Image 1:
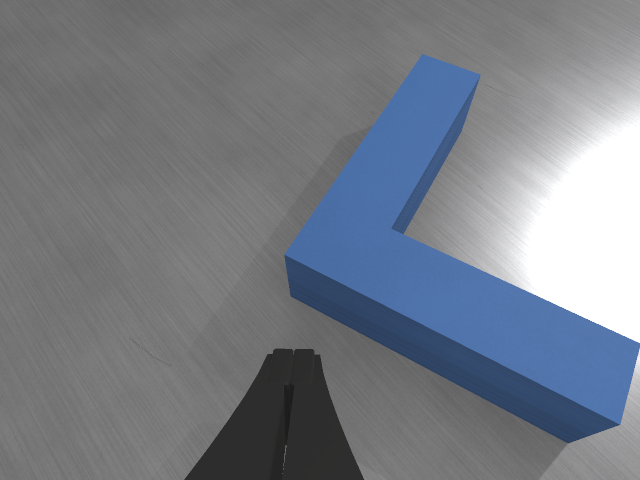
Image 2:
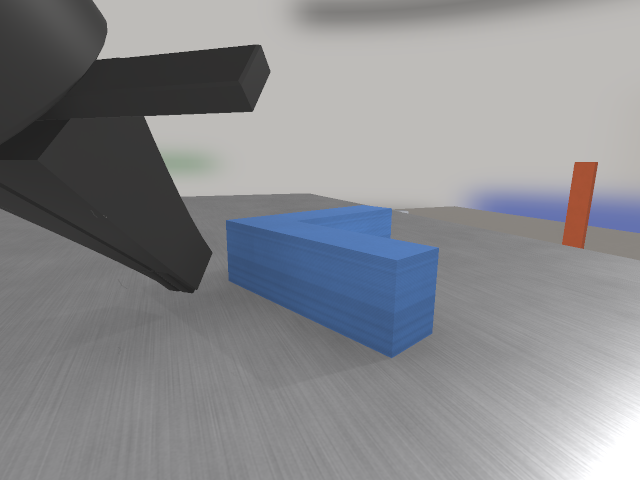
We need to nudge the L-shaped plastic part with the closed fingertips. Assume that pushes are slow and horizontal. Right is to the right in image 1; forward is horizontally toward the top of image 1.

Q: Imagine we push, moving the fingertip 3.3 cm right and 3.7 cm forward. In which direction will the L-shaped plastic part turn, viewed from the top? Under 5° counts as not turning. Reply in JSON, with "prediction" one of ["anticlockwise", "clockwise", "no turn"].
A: {"prediction": "no turn"}

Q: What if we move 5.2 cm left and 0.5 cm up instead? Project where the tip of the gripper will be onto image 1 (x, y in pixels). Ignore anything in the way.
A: (123, 373)

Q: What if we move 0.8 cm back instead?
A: (293, 403)
